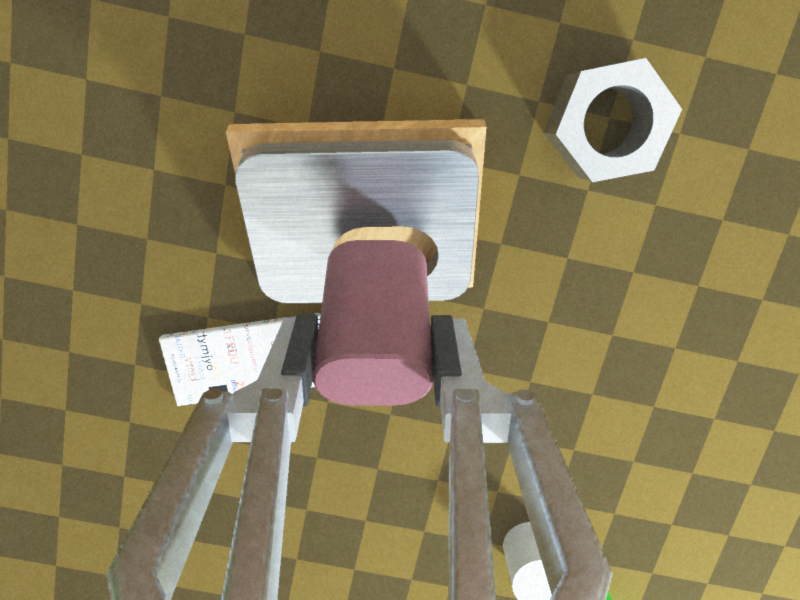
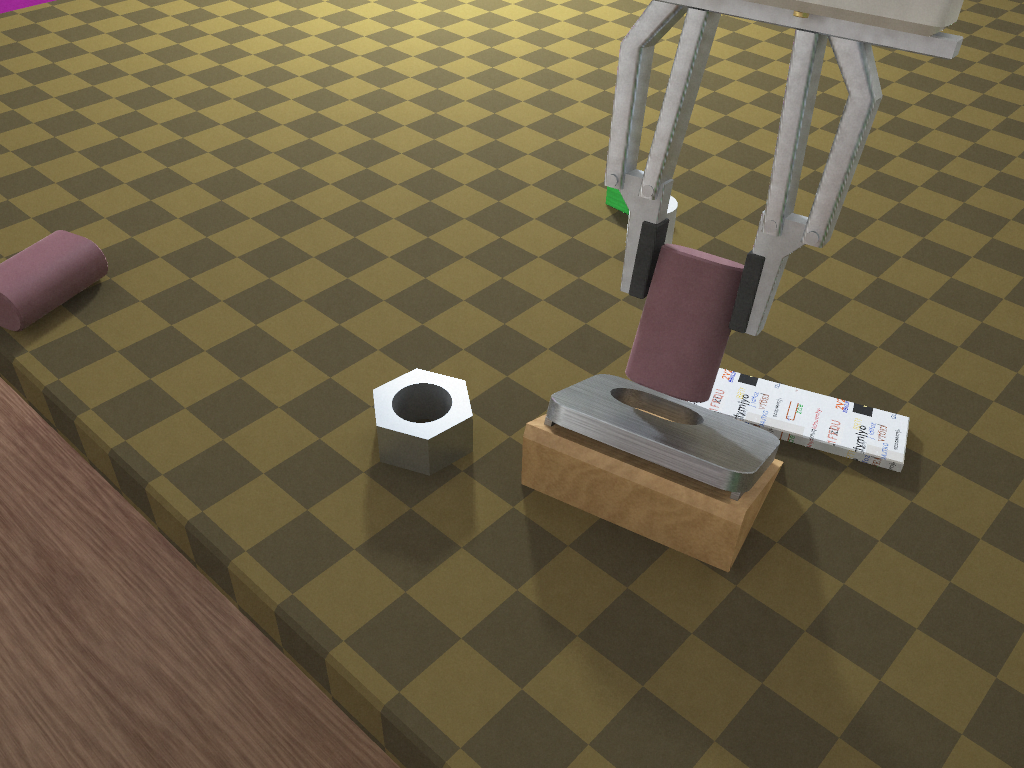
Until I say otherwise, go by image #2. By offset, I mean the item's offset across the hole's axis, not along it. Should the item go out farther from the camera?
Yes
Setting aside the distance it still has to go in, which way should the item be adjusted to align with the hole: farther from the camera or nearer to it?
Farther
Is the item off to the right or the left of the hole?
It's off to the right.
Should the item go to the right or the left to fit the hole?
It should go to the left.
